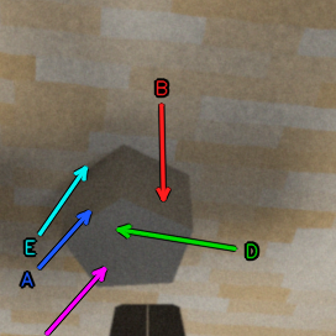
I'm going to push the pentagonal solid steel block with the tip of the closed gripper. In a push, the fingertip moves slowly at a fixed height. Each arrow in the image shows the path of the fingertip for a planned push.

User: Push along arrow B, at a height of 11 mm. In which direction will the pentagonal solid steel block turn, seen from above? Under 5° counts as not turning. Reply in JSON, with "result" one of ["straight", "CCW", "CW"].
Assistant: {"result": "CW"}
